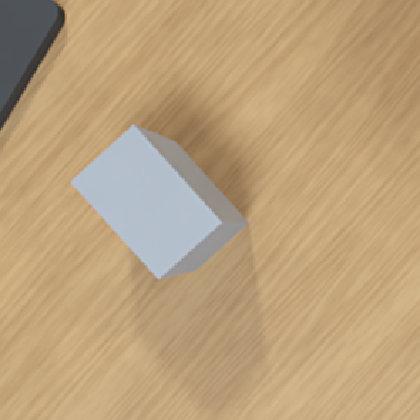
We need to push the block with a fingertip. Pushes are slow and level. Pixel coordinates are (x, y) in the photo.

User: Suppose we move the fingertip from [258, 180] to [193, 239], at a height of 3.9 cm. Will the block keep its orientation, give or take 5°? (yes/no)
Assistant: no
